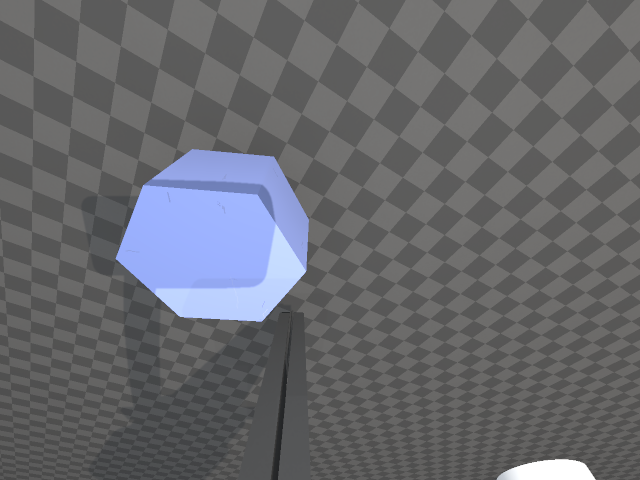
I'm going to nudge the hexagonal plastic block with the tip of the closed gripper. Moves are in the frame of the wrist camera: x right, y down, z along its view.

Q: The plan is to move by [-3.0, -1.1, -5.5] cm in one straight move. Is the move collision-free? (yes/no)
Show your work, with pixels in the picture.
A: Path of the gripper's tip: [292, 319] to [168, 337]
Height above the table: 1.4 cm to 5.3 cm
After 2.7 cm, a finger hits the hexagonal plastic block at [261, 321].
Answer: no
